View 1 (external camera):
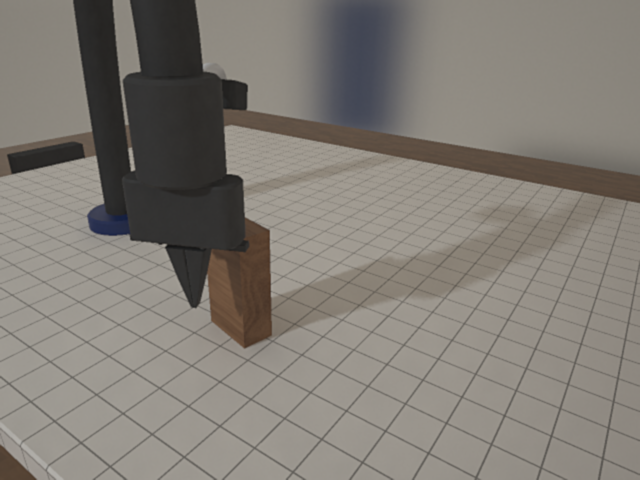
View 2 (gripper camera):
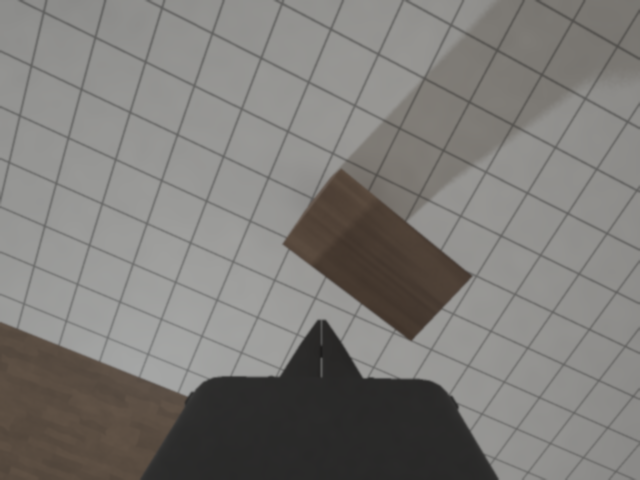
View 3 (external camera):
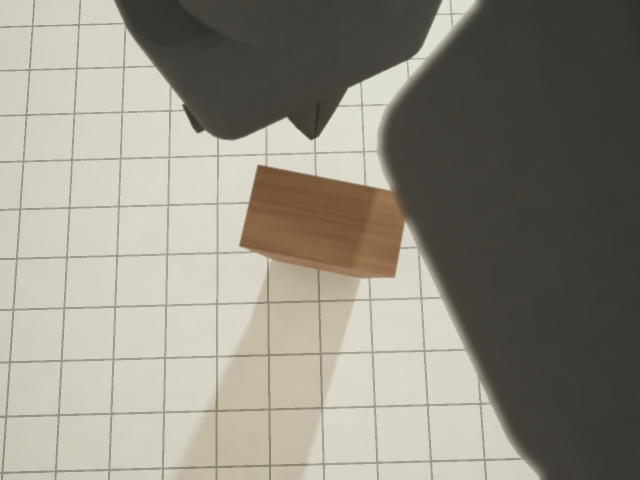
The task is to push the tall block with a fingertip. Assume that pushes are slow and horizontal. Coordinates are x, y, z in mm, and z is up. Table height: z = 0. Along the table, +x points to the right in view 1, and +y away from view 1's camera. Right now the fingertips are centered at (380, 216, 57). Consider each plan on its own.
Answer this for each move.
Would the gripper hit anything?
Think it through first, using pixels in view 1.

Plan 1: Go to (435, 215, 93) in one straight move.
Path of the gripper's tip: (195, 306) to (260, 270)
Height above the table: 57 mm to 93 mm
Nothing is in the way.
Answer: No

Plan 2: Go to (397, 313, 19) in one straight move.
Path of the gripper's tip: (195, 306) to (236, 286)
Height above the table: 57 mm to 19 mm
After 16 mm, the body of the gripper hits the tall block at (239, 240).
Answer: Yes

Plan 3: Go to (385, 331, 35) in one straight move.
Path of the gripper's tip: (195, 306) to (226, 264)
Height above the table: 57 mm to 35 mm
After 21 mm, the body of the gripper hits the tall block at (237, 239).
Answer: Yes

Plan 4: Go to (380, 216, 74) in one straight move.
Path of the gripper's tip: (195, 306) to (194, 289)
Height above the table: 57 mm to 74 mm
Nothing is in the way.
Answer: No

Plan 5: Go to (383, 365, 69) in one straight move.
Path of the gripper's tip: (195, 306) to (228, 222)
Height above the table: 57 mm to 69 mm
After 33 mm, a finger hits the tall block at (219, 228).
Answer: Yes
